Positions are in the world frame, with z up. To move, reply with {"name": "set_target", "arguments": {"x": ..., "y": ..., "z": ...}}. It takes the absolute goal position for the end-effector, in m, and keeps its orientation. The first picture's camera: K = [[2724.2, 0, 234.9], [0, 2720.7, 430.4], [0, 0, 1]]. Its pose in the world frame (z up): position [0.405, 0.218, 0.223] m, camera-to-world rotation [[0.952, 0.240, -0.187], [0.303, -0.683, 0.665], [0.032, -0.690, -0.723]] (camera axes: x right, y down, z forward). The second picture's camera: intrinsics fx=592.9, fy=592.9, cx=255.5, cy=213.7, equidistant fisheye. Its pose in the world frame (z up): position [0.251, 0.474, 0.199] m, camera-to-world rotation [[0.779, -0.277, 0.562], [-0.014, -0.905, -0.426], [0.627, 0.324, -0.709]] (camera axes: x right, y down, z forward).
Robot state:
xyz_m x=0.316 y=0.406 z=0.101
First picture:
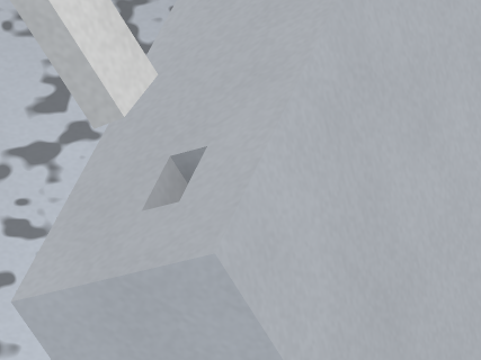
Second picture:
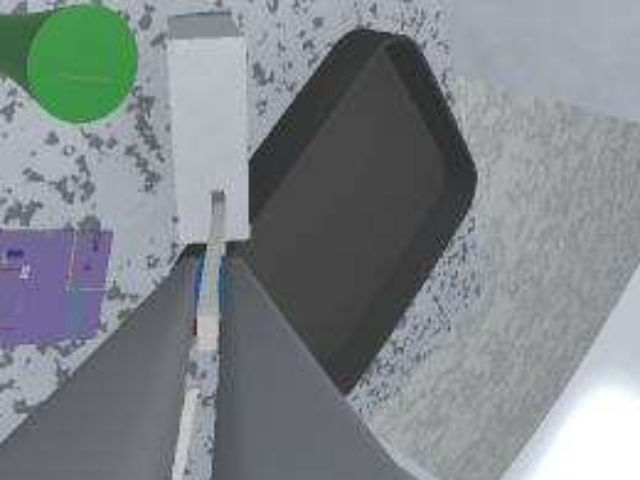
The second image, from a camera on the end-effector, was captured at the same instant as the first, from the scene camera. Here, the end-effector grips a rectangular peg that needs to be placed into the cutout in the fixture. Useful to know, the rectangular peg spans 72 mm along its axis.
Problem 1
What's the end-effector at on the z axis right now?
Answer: 0.101 m

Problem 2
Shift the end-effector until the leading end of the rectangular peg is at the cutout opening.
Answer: {"name": "set_target", "arguments": {"x": 0.321, "y": 0.406, "z": 0.093}}
